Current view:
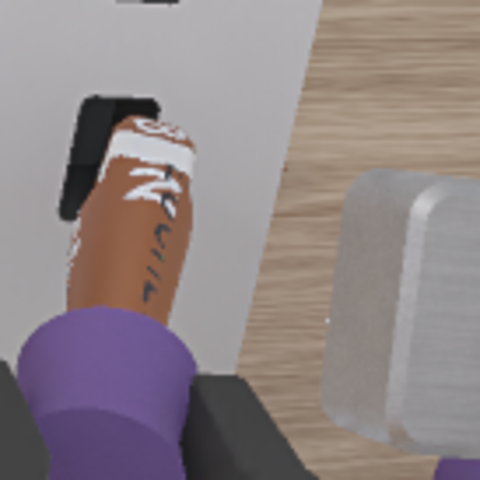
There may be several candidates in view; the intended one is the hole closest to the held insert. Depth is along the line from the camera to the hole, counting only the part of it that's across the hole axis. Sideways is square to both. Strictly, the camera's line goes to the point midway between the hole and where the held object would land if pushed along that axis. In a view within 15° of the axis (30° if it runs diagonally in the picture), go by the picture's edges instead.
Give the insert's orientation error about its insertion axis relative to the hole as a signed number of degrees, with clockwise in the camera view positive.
3°
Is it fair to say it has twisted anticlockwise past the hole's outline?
No
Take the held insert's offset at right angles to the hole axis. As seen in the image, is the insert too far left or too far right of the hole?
Too far right
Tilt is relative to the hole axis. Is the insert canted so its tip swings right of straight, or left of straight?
Right
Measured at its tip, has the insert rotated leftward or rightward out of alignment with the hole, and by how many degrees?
Rightward, 23°
